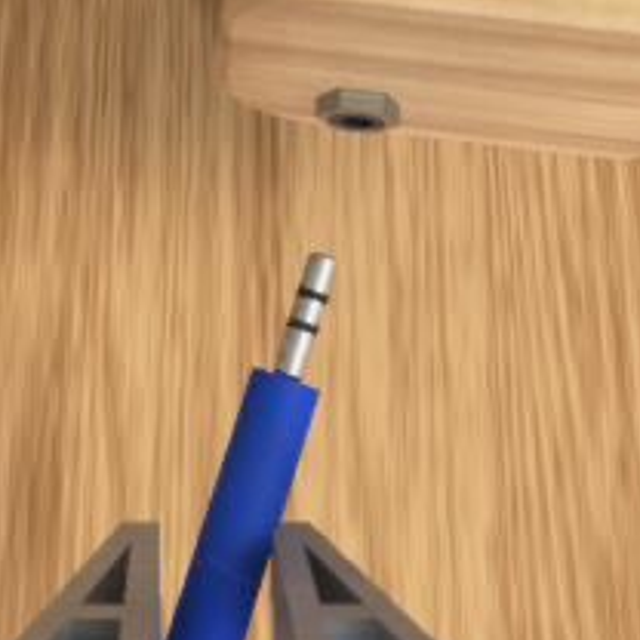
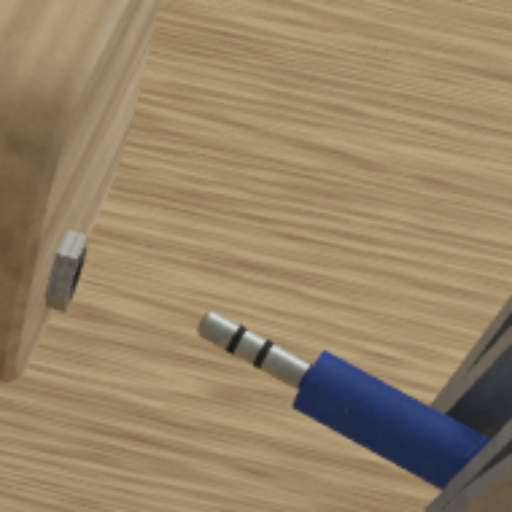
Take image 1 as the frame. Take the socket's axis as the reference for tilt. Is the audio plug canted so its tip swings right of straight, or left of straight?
Right

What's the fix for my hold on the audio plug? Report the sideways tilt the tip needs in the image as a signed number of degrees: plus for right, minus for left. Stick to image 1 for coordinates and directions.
-12°

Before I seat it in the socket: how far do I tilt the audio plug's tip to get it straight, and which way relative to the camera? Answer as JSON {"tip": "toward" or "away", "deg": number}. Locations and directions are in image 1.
{"tip": "away", "deg": 4}

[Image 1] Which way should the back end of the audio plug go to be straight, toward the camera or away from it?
Toward the camera, by 4°.

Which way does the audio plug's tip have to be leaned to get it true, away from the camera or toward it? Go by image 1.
Away

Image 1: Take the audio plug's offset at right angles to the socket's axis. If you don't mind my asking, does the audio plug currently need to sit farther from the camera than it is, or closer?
farther

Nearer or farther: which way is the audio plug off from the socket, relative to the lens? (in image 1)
Nearer

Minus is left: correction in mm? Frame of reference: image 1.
2 mm

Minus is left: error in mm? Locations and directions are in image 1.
-2 mm

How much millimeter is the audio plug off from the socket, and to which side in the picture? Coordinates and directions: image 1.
2 mm to the left
